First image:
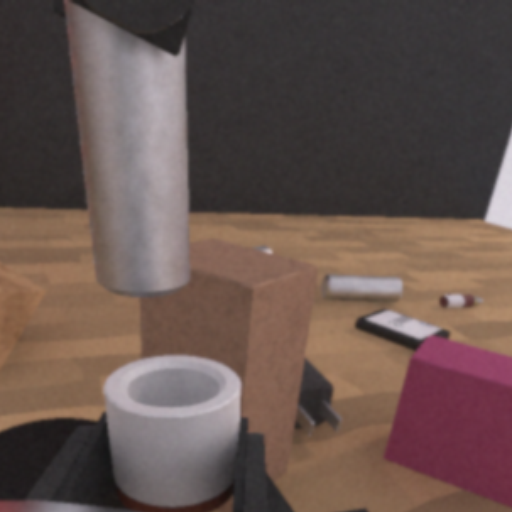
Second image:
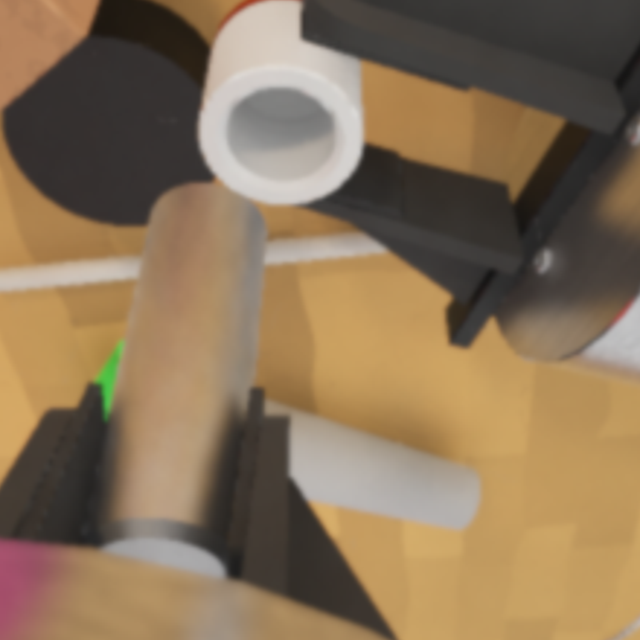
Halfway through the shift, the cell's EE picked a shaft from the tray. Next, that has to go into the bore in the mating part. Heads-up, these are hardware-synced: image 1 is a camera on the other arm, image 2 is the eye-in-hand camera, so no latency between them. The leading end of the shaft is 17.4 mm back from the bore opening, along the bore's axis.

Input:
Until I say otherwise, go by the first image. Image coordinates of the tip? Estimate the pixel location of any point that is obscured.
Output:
x=144, y=286
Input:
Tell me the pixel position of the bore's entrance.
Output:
x=173, y=381
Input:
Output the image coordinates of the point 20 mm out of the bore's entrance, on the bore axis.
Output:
x=169, y=288
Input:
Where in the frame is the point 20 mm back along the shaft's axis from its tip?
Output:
x=137, y=182
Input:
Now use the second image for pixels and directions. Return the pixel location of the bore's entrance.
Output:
x=280, y=141
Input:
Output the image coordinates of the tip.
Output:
x=209, y=223
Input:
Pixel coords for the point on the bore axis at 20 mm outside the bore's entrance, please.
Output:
x=275, y=216
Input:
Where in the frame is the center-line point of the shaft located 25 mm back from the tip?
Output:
x=193, y=336
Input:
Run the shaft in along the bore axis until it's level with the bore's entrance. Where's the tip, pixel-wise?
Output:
x=219, y=158
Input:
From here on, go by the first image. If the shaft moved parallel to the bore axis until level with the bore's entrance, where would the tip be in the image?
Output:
x=149, y=362
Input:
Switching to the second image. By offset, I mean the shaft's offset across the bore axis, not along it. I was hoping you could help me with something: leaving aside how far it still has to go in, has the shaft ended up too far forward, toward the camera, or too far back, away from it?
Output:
back
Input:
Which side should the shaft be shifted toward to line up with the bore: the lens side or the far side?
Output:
the lens side
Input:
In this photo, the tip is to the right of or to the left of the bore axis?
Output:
left
